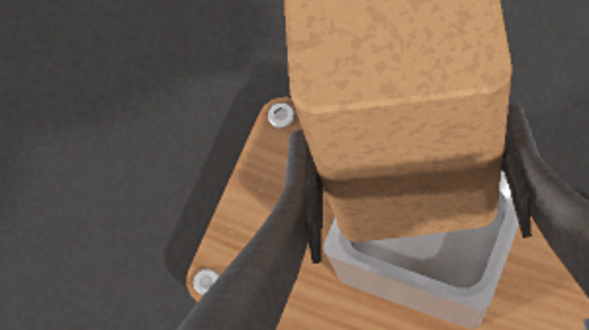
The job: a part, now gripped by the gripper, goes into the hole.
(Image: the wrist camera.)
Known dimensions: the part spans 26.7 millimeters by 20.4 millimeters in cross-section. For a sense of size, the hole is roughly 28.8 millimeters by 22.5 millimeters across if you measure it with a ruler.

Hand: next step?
Tilt the part's top 5° toward the bottom of the picture, pivoting on its tip. Twist it 27° clockwise, as seen from its top. Shift the part 2.7 mm right. Then slide it straight in.
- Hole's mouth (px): (428, 218)
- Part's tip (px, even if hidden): (413, 179)
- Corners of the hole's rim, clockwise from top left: (381, 145), (514, 191), (476, 292), (341, 244)
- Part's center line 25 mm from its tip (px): (406, 127)
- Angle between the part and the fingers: 49°
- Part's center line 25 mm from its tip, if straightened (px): (411, 140)
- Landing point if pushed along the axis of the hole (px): (415, 221)
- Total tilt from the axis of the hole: 5°
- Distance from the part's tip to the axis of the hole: 2.7 mm
